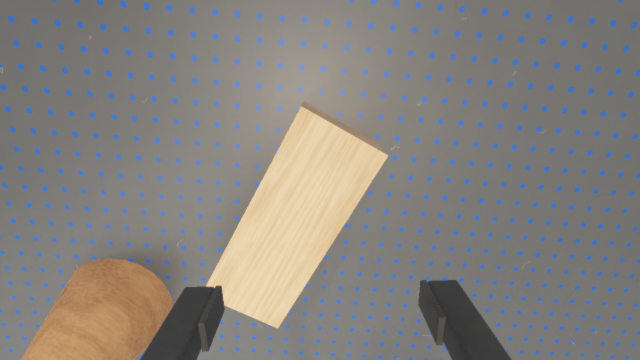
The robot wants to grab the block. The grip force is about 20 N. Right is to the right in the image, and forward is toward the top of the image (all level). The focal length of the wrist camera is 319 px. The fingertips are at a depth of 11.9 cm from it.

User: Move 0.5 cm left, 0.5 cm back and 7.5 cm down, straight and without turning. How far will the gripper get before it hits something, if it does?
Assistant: About 6.4 cm

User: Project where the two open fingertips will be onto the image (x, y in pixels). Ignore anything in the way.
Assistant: [250, 222] and [371, 219]

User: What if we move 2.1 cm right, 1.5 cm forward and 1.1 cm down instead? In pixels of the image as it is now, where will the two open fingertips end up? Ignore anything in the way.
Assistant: [282, 247] and [468, 243]

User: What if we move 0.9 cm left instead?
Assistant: [199, 297] and [394, 292]

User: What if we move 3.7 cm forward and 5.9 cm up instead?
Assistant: [102, 342] and [551, 330]
